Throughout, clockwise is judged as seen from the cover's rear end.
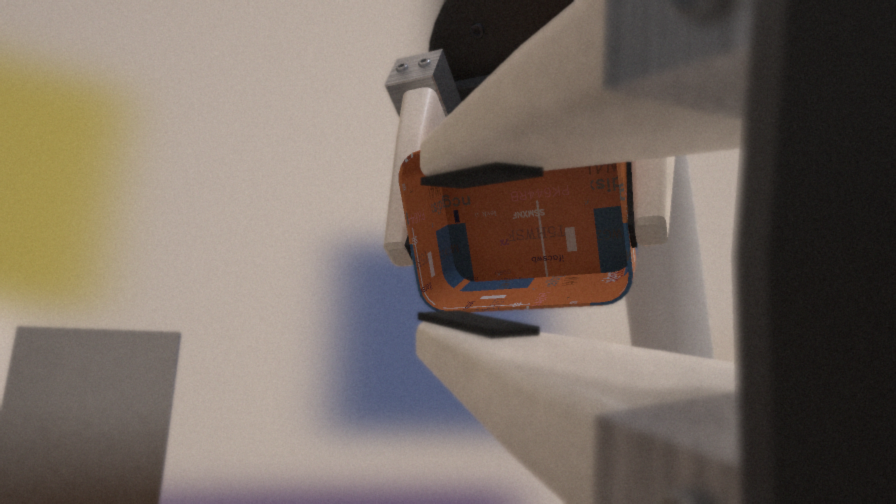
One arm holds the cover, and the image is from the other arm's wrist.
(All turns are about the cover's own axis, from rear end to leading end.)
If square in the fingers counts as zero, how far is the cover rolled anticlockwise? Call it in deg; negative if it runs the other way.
0
